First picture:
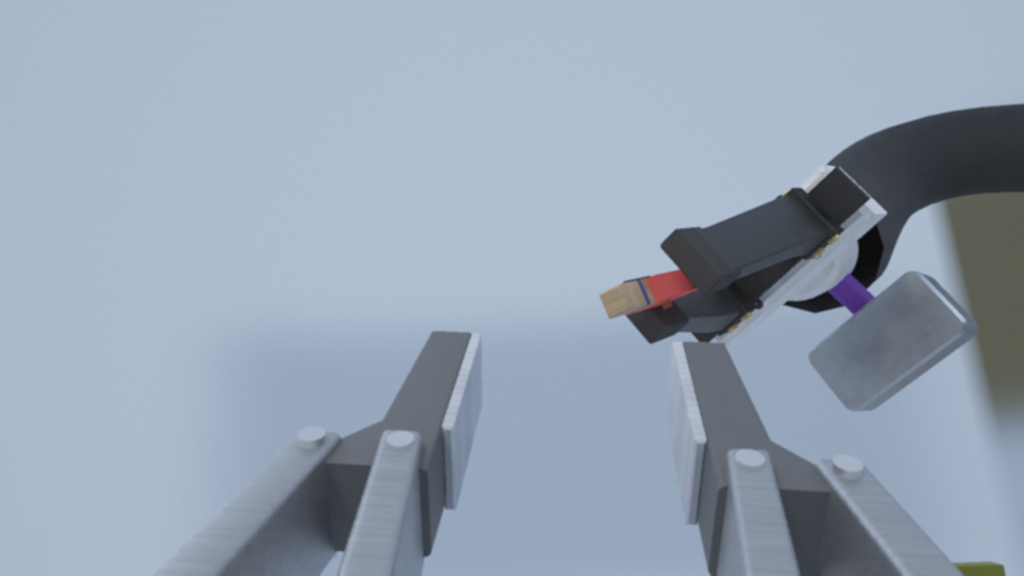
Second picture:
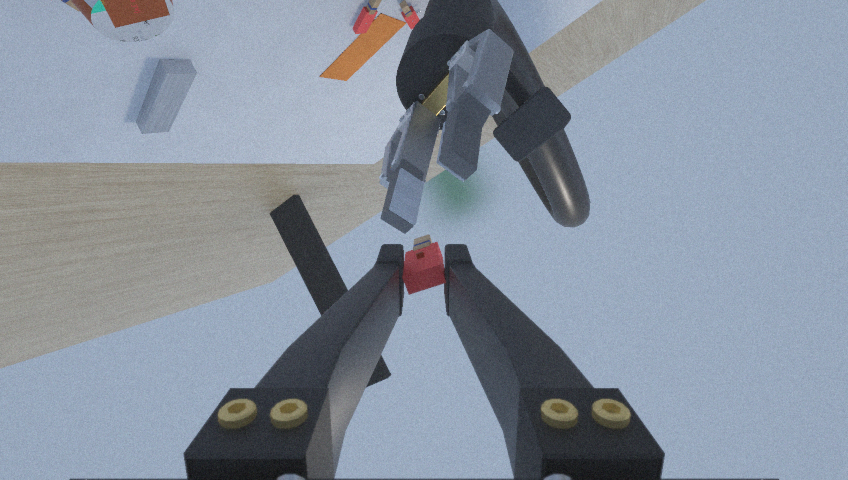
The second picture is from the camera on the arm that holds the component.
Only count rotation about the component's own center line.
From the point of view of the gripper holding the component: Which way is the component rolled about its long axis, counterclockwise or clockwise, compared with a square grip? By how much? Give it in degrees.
Counterclockwise, 19 degrees

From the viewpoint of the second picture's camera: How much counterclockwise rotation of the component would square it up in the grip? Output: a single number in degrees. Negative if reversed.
-19

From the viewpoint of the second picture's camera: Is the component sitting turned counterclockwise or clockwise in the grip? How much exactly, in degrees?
Counterclockwise, 19 degrees

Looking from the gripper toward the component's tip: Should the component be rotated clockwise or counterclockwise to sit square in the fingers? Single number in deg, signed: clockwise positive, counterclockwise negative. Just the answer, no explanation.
19
